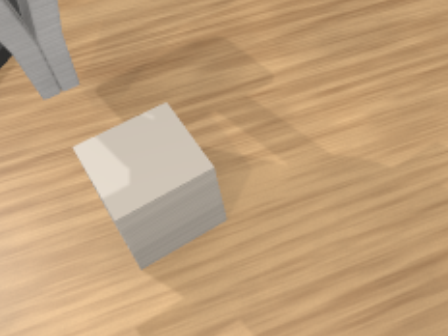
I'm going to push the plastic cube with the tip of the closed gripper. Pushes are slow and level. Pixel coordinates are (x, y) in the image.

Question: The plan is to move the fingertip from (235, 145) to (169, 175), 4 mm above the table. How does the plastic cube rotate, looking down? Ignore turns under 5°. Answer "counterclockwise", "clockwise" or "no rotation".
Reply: counterclockwise
